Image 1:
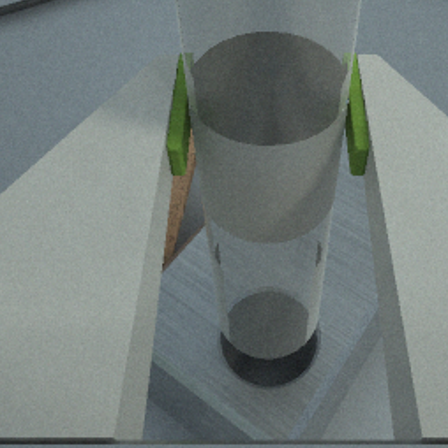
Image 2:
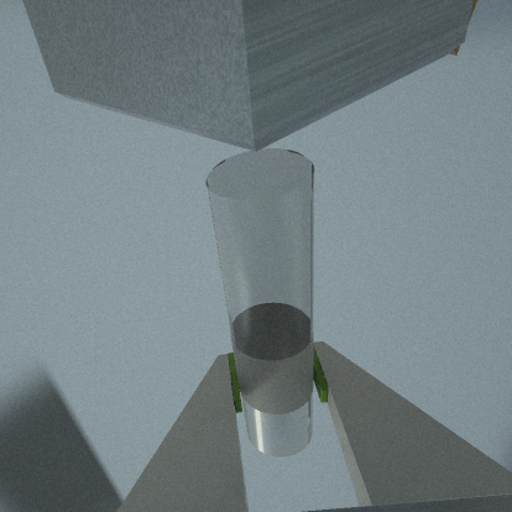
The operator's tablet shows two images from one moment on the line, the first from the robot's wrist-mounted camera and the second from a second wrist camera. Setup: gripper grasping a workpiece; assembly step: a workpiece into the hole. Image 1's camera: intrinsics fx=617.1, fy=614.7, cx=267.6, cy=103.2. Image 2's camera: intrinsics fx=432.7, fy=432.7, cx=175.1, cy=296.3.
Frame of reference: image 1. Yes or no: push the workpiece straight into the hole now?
Yes. It's lined up and straight, so slide it straight in.
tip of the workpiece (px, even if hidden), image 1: (268, 310)
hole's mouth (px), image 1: (268, 334)
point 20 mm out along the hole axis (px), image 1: (268, 292)
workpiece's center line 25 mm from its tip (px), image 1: (268, 246)
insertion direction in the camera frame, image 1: [0.00, 0.69, 0.73]
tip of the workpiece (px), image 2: (258, 168)
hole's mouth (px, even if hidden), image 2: (251, 101)
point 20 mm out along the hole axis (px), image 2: (260, 204)
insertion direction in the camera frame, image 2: [-0.19, -0.76, -0.62]
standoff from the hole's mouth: 12.3 mm
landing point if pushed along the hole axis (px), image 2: (252, 101)
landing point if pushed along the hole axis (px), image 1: (268, 335)
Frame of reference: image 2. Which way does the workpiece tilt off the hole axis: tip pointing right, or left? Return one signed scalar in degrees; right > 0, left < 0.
0
